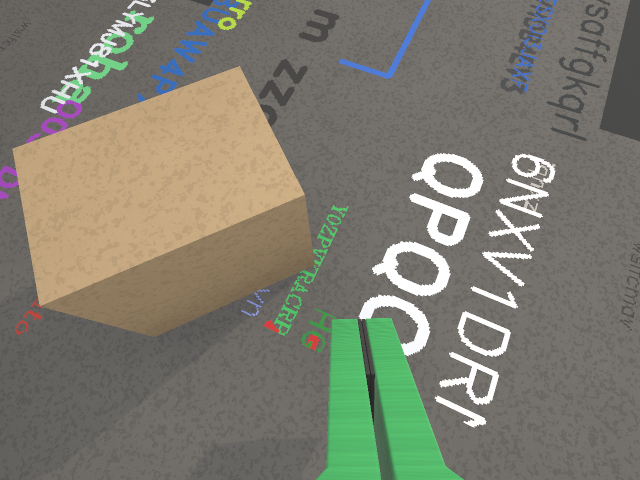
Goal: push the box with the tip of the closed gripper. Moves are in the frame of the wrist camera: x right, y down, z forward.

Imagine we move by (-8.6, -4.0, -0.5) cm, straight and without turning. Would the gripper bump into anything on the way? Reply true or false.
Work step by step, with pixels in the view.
Path of the gripper's tip: (361, 345) to (96, 225)
Height above the table: 2.7 cm to 4.9 cm
After 4.3 cm, a finger hits the box at (210, 265).
Answer: true
